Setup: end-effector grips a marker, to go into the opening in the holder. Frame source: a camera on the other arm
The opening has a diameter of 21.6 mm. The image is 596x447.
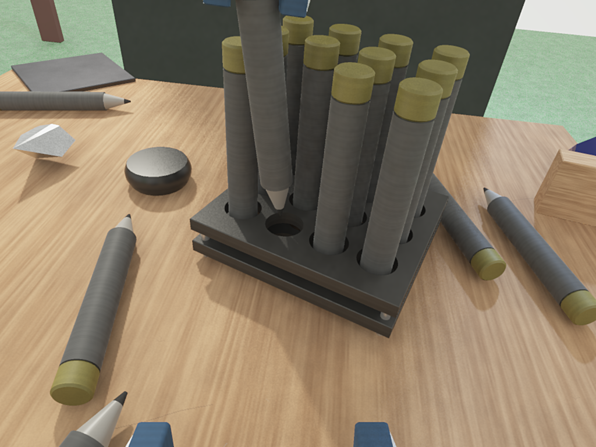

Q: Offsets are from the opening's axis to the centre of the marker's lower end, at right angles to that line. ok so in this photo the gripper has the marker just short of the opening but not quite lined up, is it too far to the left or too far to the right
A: too far to the left

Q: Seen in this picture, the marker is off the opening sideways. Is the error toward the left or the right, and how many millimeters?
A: Toward the left, 2.7 mm

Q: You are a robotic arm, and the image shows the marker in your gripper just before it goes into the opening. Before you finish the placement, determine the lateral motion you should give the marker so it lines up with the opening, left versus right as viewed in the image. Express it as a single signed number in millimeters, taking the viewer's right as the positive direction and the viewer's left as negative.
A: +2.7 mm

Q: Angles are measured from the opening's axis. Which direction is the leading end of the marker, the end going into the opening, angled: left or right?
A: right

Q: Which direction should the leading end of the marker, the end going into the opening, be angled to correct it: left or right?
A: left

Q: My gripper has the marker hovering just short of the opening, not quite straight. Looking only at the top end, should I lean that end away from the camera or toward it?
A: Away from the camera.
